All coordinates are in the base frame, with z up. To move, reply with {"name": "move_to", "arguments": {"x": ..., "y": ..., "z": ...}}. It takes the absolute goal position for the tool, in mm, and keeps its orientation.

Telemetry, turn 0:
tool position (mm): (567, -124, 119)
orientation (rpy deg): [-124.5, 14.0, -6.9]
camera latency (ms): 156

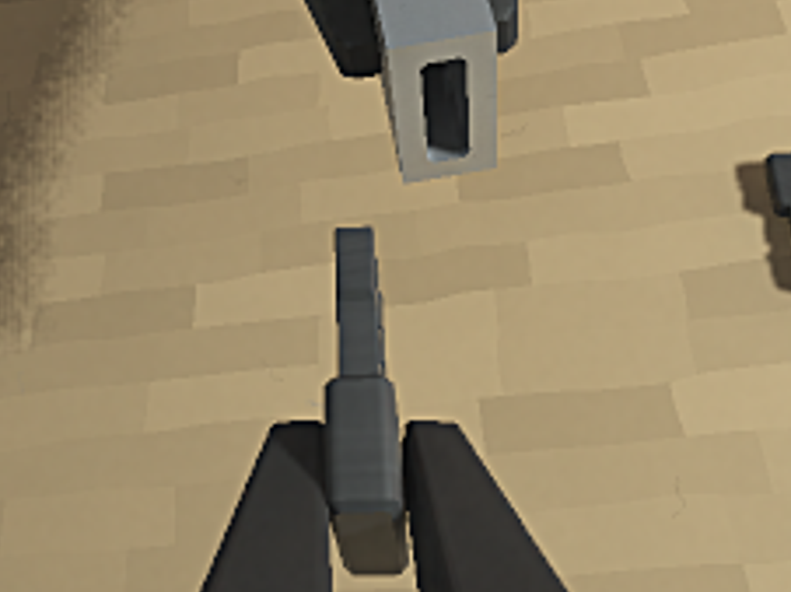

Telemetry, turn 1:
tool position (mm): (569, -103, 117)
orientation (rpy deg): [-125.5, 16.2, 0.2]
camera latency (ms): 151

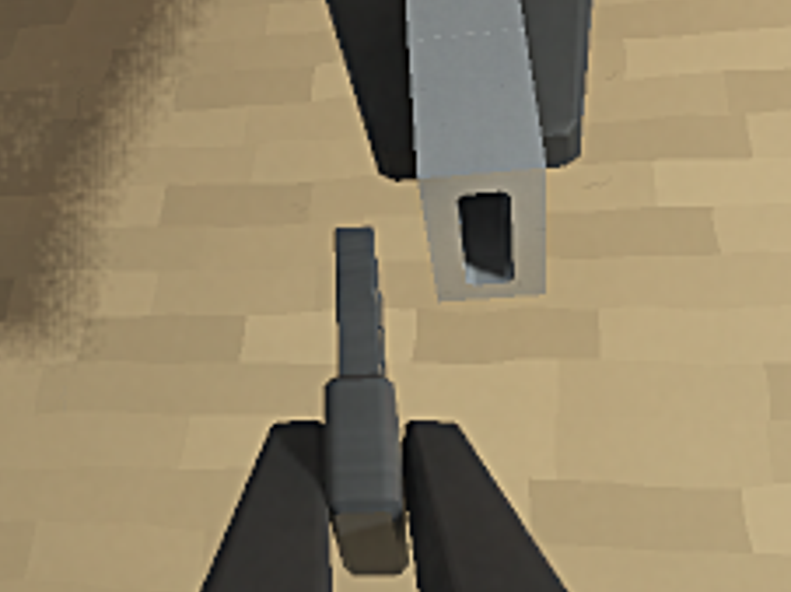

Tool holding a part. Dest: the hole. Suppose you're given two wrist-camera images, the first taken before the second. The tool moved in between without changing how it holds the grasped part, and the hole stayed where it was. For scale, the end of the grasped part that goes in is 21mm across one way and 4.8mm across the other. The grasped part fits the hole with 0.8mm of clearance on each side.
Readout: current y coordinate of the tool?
-103 mm
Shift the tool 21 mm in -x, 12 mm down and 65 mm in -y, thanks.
{"name": "move_to", "arguments": {"x": 548, "y": -168, "z": 105}}
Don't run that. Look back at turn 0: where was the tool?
(567, -124, 119)
